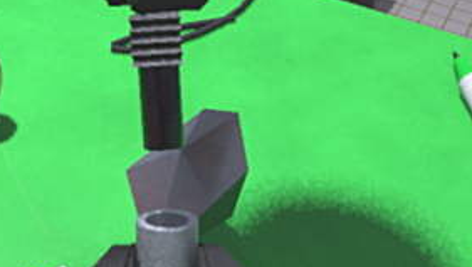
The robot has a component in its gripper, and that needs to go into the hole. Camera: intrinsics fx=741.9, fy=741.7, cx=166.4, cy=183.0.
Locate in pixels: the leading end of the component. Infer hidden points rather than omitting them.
[163, 148]

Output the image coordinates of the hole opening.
[166, 219]

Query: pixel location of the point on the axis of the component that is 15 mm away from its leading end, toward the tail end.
[159, 79]

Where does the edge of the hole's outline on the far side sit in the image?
[166, 212]

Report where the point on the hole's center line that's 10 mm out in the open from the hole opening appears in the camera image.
[166, 178]

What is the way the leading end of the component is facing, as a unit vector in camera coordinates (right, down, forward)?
[0.06, 0.99, 0.15]

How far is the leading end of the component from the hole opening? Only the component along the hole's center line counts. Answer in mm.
18.6 mm

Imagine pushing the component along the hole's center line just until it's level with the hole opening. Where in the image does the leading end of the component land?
[164, 227]

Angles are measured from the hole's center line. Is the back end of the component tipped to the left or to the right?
left

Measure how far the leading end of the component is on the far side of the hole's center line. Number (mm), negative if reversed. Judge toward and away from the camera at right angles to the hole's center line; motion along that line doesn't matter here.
-5.1

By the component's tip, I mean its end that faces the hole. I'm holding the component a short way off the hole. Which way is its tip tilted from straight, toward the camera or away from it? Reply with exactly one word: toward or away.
toward

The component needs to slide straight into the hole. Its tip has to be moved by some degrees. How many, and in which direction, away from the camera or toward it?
8.7 degrees, away from the camera.
